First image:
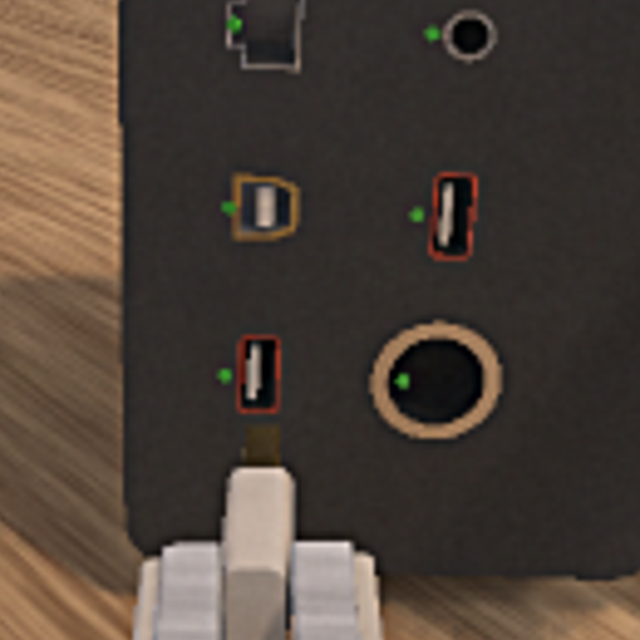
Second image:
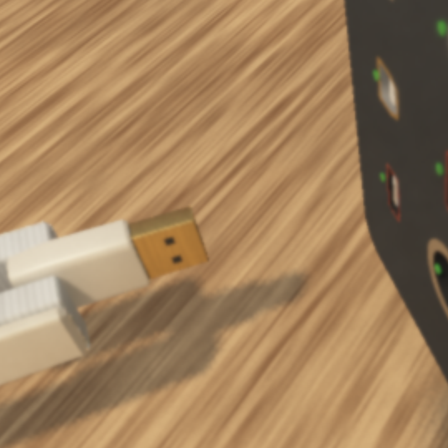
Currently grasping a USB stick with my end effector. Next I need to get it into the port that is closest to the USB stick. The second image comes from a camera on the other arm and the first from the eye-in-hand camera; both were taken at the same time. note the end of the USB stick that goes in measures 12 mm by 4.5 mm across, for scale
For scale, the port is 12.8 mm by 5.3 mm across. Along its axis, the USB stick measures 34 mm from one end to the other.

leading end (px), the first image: (264, 465)
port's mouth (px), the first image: (259, 375)
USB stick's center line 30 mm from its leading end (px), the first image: (256, 595)
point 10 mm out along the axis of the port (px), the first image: (259, 404)
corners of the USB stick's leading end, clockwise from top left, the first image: (246, 425), (280, 425), (282, 503), (249, 504)
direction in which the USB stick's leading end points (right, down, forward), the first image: [0.04, -0.60, 0.80]
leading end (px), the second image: (200, 234)
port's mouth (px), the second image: (393, 193)
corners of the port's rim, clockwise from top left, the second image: (387, 165), (397, 180), (398, 220), (389, 204)
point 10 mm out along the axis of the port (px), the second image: (351, 207)
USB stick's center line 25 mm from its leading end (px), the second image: (69, 273)
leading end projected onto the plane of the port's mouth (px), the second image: (392, 170)
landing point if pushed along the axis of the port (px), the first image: (263, 333)

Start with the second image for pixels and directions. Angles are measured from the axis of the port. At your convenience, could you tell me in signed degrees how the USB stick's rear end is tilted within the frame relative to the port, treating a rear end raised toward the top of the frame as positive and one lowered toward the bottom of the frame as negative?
+2°

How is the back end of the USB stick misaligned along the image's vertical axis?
Tilted up

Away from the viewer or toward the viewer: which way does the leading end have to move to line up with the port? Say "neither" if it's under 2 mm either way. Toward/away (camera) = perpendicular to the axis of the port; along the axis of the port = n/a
away

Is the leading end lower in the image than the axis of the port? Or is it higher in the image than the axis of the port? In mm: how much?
higher, 5 mm

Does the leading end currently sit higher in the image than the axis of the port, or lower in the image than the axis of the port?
higher
